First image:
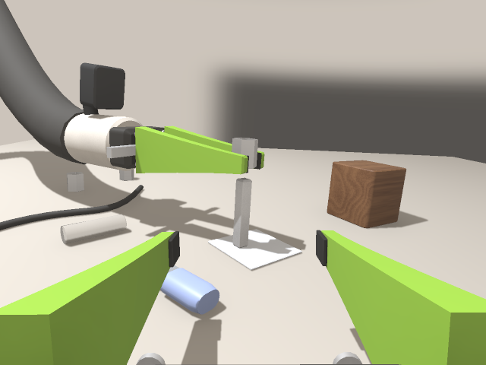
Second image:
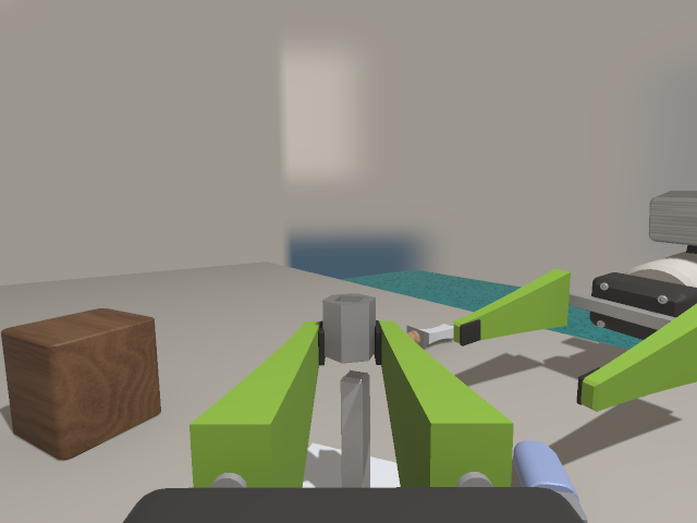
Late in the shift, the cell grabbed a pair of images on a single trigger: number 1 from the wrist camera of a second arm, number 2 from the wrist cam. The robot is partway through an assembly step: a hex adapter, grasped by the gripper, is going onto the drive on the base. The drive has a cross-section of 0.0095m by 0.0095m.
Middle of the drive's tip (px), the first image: (244, 178)
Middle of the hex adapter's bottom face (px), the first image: (243, 166)
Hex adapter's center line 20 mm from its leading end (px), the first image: (245, 141)
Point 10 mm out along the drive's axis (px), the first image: (244, 166)
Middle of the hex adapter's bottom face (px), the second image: (350, 354)
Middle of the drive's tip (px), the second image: (355, 374)
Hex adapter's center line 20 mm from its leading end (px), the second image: (349, 304)
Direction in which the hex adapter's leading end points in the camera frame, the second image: [0.01, 0.99, 0.13]
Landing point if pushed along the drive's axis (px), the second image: (350, 376)
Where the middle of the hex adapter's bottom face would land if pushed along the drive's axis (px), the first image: (243, 178)
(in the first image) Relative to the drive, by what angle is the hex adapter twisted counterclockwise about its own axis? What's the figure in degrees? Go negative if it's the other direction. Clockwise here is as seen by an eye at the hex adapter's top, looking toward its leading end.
4
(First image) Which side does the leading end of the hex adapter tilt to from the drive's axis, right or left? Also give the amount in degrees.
0°
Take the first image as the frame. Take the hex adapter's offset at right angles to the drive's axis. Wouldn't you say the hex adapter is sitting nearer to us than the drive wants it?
No
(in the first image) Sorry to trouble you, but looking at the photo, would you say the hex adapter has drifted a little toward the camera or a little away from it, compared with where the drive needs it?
away
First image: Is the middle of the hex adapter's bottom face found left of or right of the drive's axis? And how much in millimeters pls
Left, 0.9 mm
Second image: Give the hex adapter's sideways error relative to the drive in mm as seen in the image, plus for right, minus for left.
-2.0 mm
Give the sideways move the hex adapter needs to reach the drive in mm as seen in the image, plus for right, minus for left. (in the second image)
+2.0 mm
